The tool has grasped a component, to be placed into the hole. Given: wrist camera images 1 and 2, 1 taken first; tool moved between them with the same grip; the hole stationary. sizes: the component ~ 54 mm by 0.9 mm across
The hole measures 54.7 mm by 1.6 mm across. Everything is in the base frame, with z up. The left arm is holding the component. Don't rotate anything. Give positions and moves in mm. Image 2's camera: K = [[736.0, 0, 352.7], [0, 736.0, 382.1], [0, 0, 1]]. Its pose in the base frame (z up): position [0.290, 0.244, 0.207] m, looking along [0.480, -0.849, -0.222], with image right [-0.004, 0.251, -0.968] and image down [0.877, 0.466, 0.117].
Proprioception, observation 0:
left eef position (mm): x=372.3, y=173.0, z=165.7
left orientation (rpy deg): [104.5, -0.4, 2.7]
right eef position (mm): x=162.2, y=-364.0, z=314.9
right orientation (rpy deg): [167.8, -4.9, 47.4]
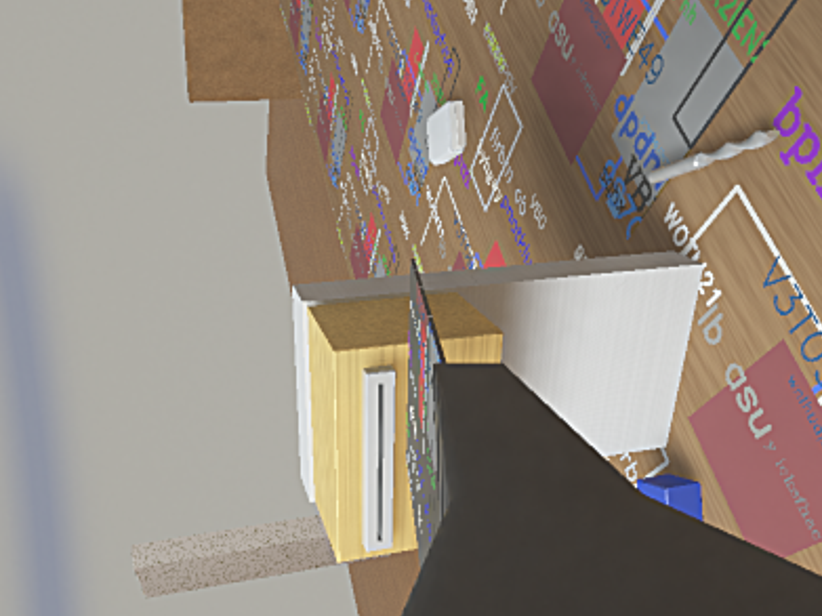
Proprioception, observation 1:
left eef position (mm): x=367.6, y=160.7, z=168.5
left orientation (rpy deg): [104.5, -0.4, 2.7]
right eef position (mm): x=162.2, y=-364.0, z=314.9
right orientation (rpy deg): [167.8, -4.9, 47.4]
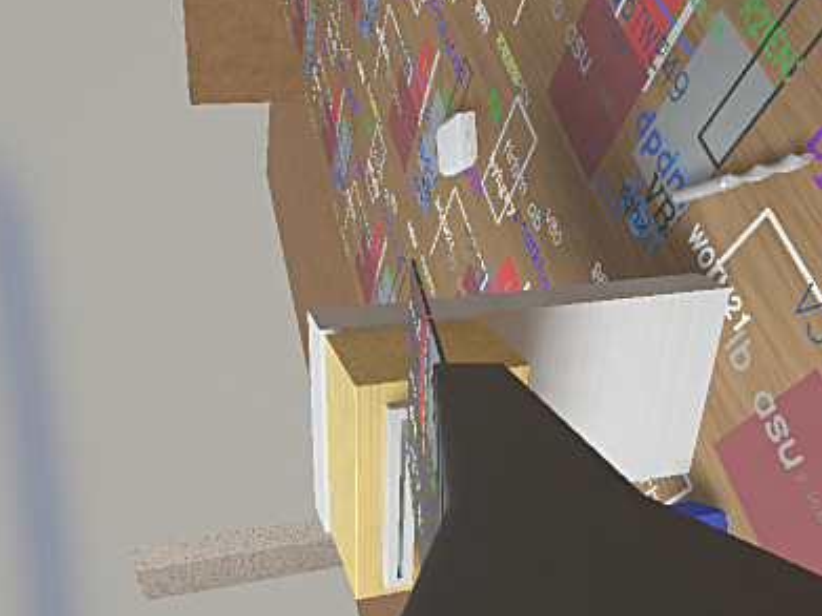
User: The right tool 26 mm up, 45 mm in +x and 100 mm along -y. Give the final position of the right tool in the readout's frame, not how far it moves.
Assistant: x=207.2, y=-464.0, z=340.9
